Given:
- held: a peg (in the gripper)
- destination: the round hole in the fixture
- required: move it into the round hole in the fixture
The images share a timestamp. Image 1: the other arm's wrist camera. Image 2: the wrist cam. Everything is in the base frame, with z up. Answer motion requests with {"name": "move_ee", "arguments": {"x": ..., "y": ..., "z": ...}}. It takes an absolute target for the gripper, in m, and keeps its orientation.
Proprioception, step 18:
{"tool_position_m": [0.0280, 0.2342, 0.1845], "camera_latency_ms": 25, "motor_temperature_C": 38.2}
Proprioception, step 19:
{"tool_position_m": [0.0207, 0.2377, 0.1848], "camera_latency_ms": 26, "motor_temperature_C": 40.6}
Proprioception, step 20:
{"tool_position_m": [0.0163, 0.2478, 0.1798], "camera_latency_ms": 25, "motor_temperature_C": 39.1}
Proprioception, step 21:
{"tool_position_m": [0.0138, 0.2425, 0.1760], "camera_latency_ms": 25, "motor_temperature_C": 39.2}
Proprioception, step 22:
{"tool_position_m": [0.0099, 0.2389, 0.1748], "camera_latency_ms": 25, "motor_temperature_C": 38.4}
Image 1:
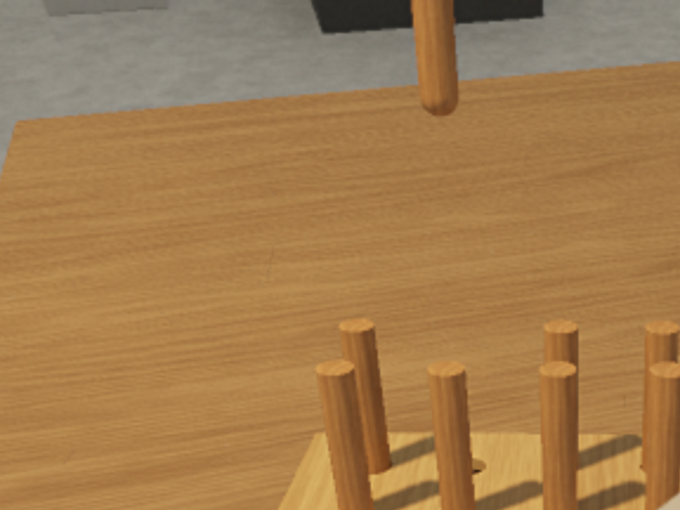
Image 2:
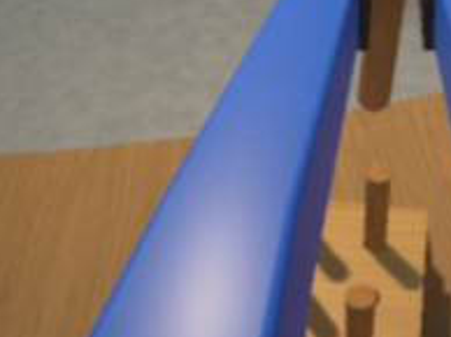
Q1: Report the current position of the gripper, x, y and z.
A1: [0.0099, 0.2389, 0.1748]

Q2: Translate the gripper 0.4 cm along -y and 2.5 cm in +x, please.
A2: {"name": "move_ee", "arguments": {"x": 0.0349, "y": 0.2349, "z": 0.1748}}

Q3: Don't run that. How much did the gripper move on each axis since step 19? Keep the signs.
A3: [-0.0108, 0.0012, -0.0100]

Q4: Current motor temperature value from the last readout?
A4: 38.4 C
